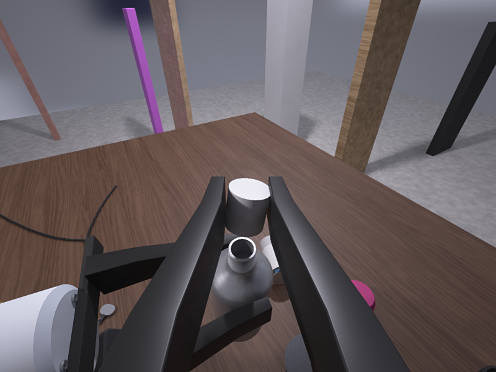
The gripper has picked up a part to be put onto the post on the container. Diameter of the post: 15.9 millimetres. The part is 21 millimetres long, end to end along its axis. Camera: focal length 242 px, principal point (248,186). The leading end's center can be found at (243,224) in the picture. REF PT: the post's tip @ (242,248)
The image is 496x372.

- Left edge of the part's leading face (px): (224,221)
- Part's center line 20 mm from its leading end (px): (249,190)
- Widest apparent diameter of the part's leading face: 40 px
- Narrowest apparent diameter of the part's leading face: 24 px
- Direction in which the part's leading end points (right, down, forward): [-0.15, 0.87, 0.47]
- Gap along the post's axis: 18.0 mm
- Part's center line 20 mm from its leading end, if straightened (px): (245,197)
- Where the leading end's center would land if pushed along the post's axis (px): (242,243)

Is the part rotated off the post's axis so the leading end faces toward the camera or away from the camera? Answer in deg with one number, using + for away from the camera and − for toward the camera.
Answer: -15

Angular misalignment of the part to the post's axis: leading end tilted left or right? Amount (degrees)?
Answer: Left, 6°

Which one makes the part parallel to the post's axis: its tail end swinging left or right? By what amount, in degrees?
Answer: Left, 6°

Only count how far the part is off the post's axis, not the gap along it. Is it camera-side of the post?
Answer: No.

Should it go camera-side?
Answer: Yes.
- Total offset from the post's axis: 3.1 mm
